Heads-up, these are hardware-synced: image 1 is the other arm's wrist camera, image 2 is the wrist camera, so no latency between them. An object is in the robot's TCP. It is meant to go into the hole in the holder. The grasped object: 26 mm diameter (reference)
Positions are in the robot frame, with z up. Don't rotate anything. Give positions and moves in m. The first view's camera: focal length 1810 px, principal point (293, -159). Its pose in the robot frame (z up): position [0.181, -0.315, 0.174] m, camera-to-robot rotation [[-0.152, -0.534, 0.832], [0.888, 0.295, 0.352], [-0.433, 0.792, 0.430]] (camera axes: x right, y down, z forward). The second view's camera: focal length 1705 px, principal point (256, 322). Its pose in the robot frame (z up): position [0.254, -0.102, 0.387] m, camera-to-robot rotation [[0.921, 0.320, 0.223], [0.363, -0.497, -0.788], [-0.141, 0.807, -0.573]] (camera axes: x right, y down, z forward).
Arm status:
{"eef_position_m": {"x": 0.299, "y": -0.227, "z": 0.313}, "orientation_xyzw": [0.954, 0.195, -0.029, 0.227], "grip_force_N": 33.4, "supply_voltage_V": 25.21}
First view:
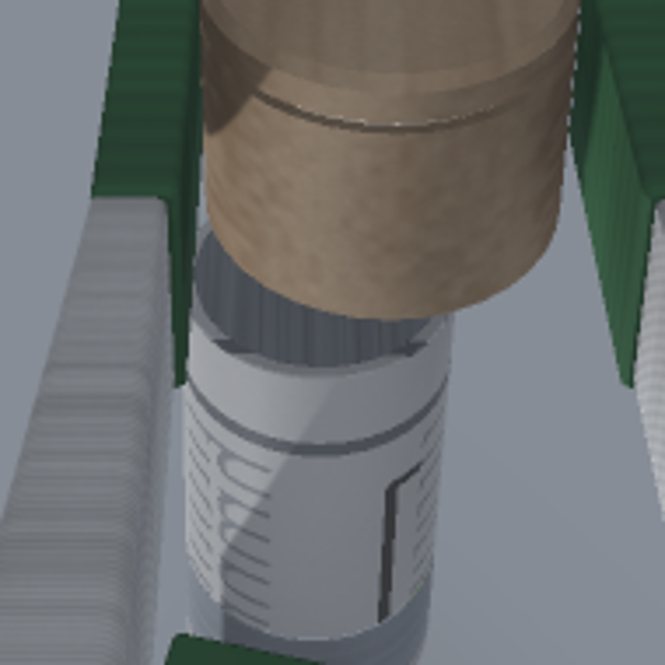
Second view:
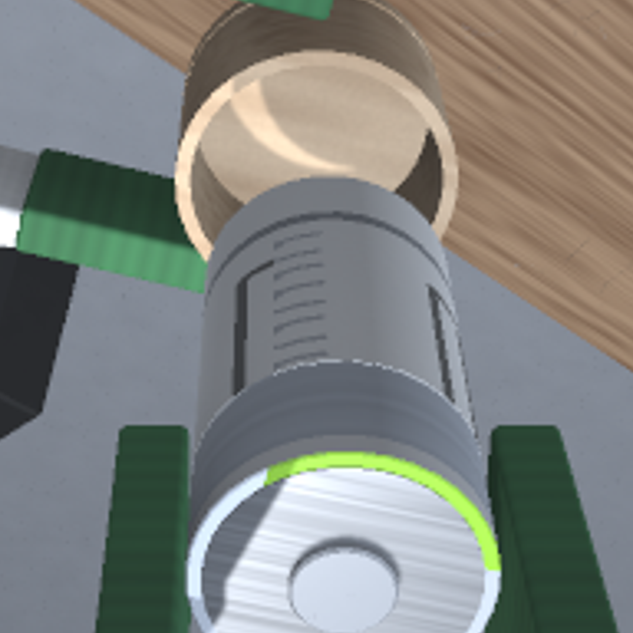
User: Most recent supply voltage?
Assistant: 25.21 V

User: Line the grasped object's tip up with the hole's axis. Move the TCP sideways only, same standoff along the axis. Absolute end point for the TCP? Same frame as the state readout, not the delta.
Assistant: {"x": 0.296, "y": -0.222, "z": 0.311}

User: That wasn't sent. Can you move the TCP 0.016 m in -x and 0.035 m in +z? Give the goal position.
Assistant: {"x": 0.283, "y": -0.227, "z": 0.348}
